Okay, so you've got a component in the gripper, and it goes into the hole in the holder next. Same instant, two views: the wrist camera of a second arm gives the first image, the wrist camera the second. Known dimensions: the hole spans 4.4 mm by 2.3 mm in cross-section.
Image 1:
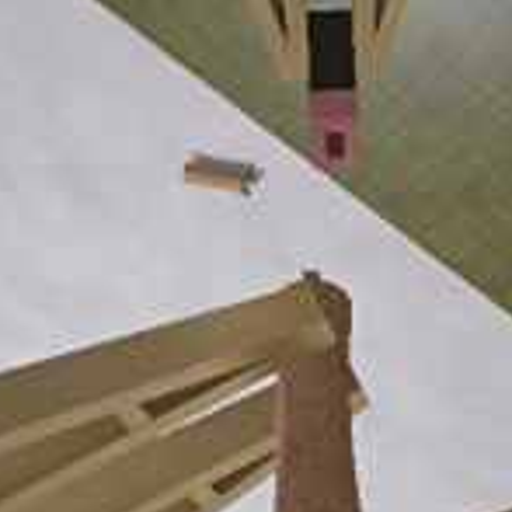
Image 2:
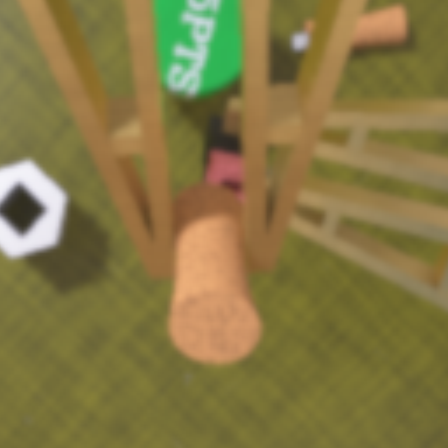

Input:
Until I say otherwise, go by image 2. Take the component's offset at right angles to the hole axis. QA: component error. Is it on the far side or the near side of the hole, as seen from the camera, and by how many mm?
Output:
Near side, 5.4 mm
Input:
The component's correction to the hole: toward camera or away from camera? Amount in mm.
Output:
Away from camera, 5.4 mm.
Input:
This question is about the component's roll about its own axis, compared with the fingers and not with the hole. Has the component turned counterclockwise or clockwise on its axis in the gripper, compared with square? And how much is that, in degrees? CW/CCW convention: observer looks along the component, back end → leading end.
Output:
Unclear from this view: somewhere between 33.0° clockwise and 1.0° clockwise. A closer look or another angle would help.
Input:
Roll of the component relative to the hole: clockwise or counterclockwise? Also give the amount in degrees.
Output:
Unclear from this view: somewhere between 14.0° clockwise and 18.0° counterclockwise. I'd look again from closer, or from another side.
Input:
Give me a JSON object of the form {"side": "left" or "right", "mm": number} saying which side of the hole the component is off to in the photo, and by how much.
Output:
{"side": "left", "mm": 4.3}
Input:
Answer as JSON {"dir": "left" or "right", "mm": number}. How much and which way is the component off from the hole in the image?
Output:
{"dir": "left", "mm": 4.3}
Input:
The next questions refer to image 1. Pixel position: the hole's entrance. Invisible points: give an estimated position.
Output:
(335, 145)
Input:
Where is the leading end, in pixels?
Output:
(310, 280)
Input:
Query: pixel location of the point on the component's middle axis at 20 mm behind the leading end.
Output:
(314, 416)
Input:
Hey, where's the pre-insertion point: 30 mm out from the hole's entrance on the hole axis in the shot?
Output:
(342, 327)
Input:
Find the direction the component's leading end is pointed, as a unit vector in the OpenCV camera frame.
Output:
[-0.01, -0.80, 0.60]
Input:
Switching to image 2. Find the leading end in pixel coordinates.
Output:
(207, 202)
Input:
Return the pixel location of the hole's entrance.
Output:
(233, 186)
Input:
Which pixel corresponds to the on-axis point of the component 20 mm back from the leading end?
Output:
(211, 265)
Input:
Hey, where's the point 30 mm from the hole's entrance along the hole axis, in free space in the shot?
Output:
(242, 270)
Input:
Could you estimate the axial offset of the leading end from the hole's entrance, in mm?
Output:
18.0
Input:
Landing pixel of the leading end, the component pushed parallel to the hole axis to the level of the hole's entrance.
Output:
(204, 157)
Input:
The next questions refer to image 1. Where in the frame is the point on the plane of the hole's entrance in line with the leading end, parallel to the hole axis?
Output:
(308, 179)
